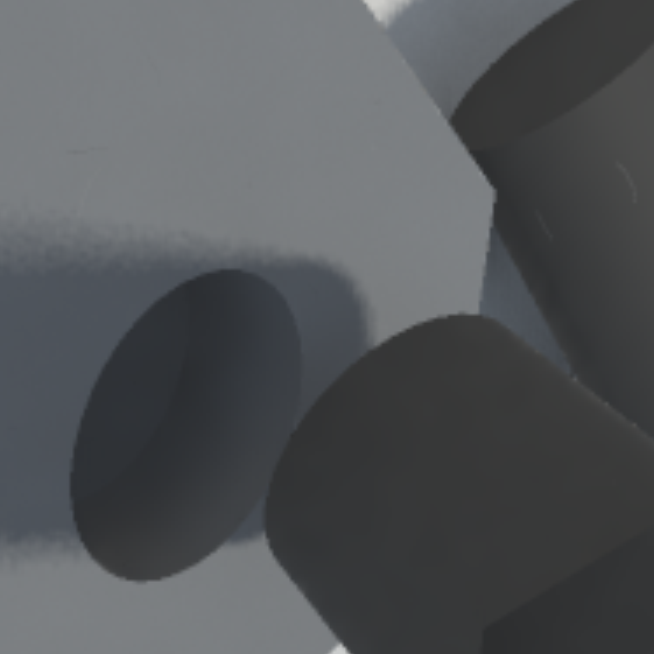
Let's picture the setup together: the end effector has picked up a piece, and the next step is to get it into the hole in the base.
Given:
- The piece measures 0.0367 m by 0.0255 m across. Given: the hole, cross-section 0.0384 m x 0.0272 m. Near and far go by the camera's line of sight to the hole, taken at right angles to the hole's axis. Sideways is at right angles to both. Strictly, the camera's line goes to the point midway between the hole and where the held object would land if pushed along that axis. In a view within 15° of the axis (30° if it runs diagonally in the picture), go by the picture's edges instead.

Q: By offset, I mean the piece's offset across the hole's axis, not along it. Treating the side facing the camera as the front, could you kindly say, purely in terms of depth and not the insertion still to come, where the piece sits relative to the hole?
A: Behind it
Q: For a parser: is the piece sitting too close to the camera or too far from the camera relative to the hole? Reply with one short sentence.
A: It is too far from the camera.
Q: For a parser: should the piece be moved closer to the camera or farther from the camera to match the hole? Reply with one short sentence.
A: It should be moved closer to the camera.
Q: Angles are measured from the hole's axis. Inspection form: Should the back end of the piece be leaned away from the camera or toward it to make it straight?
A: The back end should be leaned 2° away from the camera.
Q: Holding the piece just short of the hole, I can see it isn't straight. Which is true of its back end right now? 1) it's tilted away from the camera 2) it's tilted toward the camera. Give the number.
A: 2
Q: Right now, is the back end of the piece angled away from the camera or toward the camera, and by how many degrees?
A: Toward the camera, 2 degrees
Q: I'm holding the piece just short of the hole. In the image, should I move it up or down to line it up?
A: down
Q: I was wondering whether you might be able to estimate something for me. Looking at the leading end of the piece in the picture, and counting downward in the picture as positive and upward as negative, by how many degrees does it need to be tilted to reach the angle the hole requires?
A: +10°
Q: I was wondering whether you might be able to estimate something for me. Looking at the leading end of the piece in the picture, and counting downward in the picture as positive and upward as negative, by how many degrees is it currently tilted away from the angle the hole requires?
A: -10°
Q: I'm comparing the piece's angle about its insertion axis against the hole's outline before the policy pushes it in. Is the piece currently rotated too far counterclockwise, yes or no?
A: No.
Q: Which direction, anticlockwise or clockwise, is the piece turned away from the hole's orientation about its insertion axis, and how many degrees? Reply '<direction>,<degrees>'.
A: clockwise,14
